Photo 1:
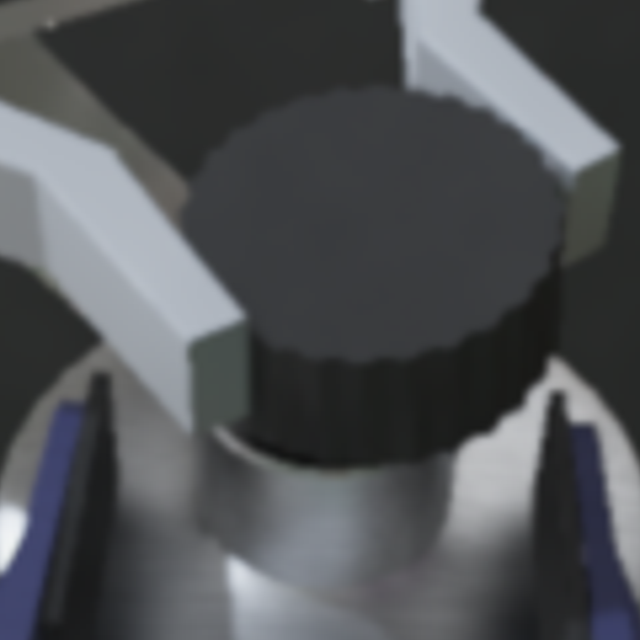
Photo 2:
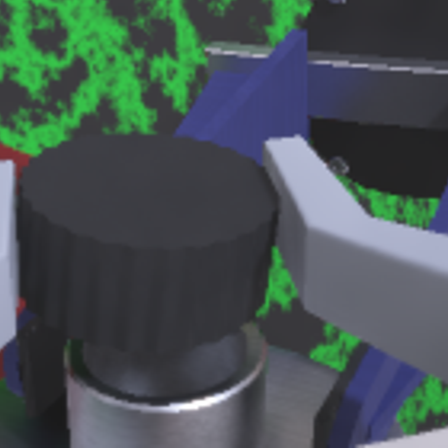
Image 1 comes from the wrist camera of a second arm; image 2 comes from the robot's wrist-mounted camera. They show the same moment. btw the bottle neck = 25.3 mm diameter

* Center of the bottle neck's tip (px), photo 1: (329, 369)
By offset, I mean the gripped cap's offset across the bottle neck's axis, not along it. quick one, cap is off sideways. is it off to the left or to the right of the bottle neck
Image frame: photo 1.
to the right
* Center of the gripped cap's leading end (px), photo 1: (379, 323)
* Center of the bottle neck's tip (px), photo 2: (165, 347)
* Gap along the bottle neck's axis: 8.5 mm
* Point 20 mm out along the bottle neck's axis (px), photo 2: (162, 217)
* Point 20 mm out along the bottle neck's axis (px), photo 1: (334, 215)
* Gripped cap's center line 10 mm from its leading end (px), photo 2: (147, 214)
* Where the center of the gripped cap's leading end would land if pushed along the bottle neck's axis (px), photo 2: (142, 332)
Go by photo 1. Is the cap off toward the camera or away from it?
toward
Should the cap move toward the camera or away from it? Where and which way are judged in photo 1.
away
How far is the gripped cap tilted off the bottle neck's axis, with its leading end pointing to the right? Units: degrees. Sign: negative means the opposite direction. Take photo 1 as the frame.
5.5
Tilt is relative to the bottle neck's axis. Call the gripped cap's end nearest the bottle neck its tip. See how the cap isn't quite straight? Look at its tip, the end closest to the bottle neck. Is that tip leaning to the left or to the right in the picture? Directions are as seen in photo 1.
Right
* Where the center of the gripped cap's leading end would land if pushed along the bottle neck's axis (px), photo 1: (375, 384)
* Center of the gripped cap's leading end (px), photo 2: (140, 280)
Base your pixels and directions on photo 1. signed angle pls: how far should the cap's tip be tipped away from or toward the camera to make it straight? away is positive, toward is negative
-3.3°
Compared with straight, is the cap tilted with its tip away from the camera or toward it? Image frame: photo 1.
It's tilted with its tip away from the camera.
